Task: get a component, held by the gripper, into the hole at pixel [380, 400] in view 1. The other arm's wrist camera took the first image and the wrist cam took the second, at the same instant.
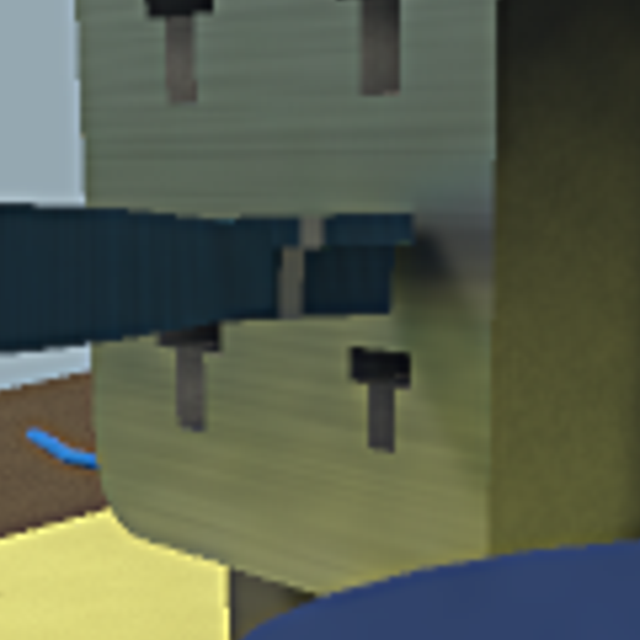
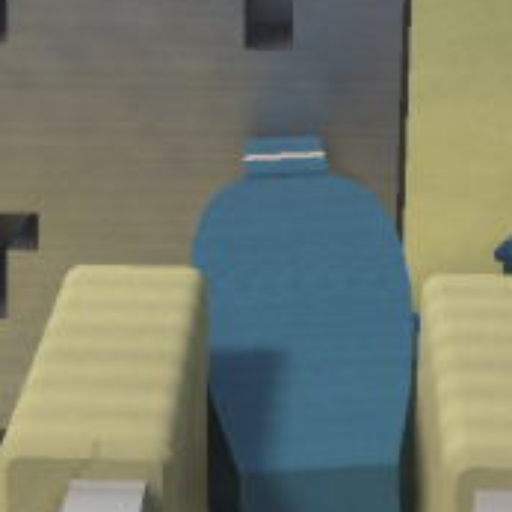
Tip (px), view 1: (381, 264)
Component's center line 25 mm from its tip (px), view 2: (291, 244)

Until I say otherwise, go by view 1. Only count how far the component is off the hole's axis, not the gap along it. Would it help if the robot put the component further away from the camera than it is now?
Yes

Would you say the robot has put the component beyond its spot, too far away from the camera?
No

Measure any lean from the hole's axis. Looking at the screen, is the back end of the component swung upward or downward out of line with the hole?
upward

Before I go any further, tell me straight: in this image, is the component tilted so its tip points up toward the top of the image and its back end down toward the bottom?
No

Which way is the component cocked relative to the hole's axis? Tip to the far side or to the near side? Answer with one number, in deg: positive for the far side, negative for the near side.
4

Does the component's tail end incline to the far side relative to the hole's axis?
No
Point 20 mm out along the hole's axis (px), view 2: (252, 362)
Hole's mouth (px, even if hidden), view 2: (263, 271)

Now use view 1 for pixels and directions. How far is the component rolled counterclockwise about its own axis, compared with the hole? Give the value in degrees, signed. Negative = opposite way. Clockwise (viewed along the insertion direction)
3
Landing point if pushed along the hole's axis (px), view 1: (394, 262)
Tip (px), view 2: (283, 173)
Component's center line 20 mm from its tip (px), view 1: (148, 273)
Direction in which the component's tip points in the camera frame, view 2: [-0.05, -0.04, 1.00]
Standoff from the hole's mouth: 1 mm
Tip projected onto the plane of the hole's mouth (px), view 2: (284, 169)
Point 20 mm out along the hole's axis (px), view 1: (147, 440)

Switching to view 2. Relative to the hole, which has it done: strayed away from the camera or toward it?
toward

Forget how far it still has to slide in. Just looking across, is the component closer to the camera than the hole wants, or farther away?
closer
